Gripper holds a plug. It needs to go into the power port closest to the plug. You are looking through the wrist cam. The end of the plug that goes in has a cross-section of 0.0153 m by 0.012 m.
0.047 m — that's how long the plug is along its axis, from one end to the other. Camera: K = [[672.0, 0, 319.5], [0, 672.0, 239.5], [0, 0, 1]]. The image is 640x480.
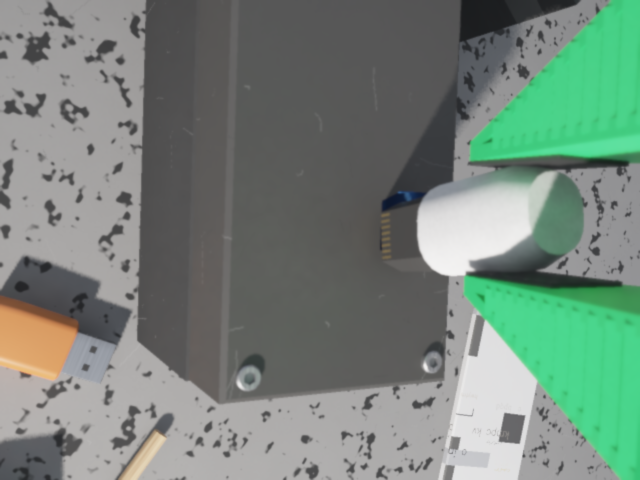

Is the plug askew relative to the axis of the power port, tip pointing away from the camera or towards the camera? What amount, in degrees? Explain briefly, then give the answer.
If it were straight, the plug would be seen about 35° from end-on
It's seen about 32° from end-on
Its tail end leans 35 - 32 = 3° towards the camera, so its tip points away from the camera
Answer: away, 3°
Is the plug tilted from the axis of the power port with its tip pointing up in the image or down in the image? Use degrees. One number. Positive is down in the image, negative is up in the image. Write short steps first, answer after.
Tip at [404, 237]
30 mm back along its center line: [490, 223]
If it were straight, that would be at [497, 245]
The difference has a component of 21.2 px up in the image
At about 5.44 px/mm, that's 21.2 / 5.44 = 3.9 mm
Its tail end leans asin(3.9 / 30) = 7° that way, so its tip points down in the image
Answer: 7
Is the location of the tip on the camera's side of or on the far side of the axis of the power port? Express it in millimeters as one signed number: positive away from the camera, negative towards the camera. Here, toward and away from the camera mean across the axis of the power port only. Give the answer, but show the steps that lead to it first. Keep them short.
Tip at [404, 237], power port at [403, 225]
Gap along the axis ≈ 2.4 mm
Pushed straight in, it lands at [398, 236]
Its miss has a component of 4.5 px towards the camera
Scale that way ≈ 3.65 px/mm
Offset = 4.5 / 3.65 = 1.2 mm
Answer: -1.2
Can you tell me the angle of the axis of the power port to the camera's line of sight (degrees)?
35°
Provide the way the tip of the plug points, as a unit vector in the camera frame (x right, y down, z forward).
[-0.41, 0.08, 0.91]
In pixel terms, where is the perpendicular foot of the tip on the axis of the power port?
[409, 226]
